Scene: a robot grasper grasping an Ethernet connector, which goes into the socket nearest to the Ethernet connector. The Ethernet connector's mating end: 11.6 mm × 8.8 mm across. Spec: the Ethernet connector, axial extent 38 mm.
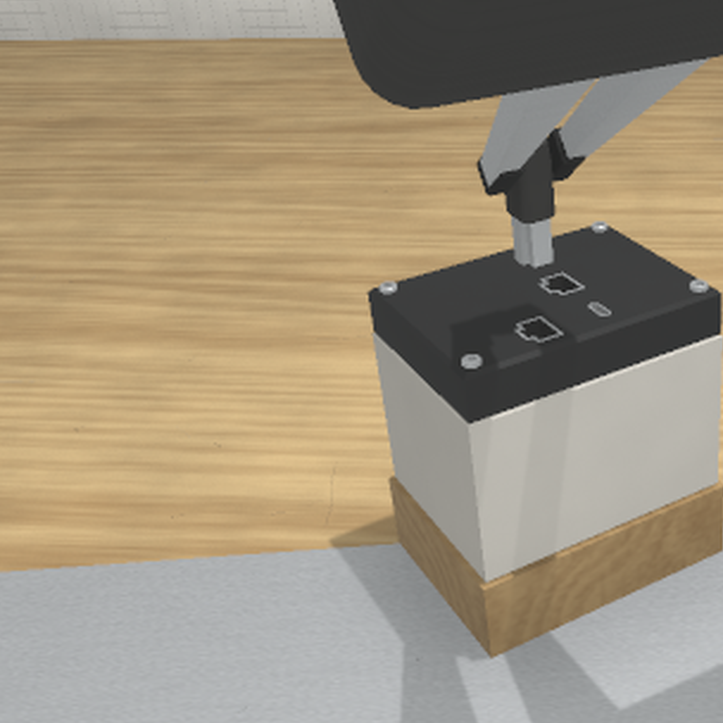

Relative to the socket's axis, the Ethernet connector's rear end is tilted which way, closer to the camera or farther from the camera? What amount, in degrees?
closer, 2°
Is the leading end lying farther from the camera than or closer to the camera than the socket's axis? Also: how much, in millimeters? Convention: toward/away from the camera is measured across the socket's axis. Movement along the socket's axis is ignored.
farther, 6 mm
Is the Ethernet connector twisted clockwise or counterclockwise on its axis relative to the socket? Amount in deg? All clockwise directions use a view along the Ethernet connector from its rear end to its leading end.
Hard to tell from this view: somewhere between 17° clockwise and 13° counterclockwise. I'd look again from closer, or from another side.
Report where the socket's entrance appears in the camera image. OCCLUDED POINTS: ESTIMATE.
[539, 329]
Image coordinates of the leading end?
[534, 258]
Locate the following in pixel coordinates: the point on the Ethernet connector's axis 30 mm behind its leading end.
[526, 166]
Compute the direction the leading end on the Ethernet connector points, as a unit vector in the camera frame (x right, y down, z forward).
[0.05, 0.81, 0.58]
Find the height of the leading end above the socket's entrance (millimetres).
22 mm
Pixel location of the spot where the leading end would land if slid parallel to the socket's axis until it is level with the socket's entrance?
[539, 320]
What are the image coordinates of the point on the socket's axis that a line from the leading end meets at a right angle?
[535, 266]
